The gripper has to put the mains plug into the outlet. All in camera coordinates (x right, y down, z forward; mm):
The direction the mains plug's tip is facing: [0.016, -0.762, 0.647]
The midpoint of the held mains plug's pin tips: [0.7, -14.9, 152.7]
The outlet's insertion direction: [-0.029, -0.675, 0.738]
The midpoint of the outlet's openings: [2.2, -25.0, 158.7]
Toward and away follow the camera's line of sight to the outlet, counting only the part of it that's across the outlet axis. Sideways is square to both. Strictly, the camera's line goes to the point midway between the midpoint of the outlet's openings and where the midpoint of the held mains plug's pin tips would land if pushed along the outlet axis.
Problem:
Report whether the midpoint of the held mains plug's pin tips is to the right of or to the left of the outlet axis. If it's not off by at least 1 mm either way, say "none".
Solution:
left

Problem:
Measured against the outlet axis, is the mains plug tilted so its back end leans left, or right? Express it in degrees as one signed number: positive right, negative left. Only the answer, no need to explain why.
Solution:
-3

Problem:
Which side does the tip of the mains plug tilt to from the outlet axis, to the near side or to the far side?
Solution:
near side

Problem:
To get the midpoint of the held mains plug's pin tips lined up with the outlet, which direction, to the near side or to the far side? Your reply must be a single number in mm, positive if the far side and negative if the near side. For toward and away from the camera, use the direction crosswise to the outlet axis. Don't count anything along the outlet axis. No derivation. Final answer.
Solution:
-3
